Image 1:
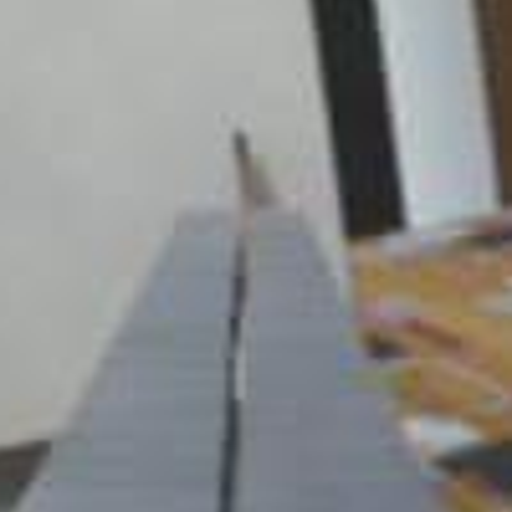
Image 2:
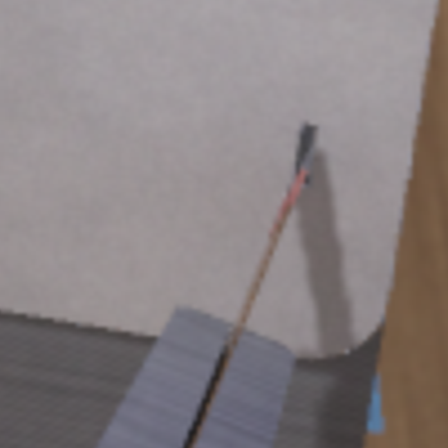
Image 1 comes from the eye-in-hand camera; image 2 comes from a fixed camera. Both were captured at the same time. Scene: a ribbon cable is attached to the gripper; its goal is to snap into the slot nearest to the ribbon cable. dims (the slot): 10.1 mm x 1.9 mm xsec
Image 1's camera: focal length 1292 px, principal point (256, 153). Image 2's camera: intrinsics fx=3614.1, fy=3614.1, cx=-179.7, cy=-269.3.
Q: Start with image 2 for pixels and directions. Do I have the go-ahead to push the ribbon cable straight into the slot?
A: Not yet. Swing the ribbon cable's tail end 10 degrees right and 11 degrees to the near side, pivoting on its tip. Twist it 14 degrees counterclockwise, as seen from its tail end. Then guide it straight in.
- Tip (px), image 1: (246, 169)
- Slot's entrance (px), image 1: (244, 166)
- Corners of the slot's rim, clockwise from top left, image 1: (233, 134), (245, 132), (255, 197), (243, 199)
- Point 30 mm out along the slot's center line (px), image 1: (277, 188)
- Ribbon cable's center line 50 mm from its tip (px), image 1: (241, 307)
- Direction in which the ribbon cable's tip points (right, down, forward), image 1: [0.00, -0.30, 0.95]
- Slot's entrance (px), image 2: (305, 156)
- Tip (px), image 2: (303, 165)
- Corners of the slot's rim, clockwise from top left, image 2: (302, 125), (317, 127), (308, 187), (293, 184)
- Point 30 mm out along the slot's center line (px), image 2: (281, 312)
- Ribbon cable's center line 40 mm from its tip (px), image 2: (207, 406)
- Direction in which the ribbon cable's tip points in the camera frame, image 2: [0.38, -0.65, 0.65]
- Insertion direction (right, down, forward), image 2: [0.21, -0.54, 0.82]
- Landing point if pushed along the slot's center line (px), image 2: (304, 158)
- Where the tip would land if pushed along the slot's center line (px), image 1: (244, 168)
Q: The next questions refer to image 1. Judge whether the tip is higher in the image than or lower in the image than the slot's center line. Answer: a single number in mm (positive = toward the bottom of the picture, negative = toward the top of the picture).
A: 0.3
